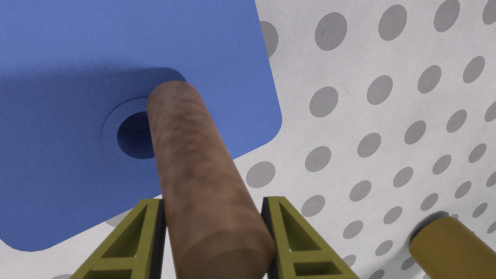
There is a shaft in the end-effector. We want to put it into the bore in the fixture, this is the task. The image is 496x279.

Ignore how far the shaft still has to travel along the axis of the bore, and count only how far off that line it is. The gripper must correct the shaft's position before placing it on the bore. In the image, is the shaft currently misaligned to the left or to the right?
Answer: To the right
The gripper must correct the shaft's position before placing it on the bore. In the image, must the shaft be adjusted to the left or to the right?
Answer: To the left
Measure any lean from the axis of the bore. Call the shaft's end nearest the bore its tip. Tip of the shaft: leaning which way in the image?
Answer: Right
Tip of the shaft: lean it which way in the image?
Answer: Left
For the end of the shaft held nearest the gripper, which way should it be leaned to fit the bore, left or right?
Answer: right
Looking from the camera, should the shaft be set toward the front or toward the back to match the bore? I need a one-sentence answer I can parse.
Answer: It should be set toward the back.
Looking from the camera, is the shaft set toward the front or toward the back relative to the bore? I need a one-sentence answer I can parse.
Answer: It is set toward the front.
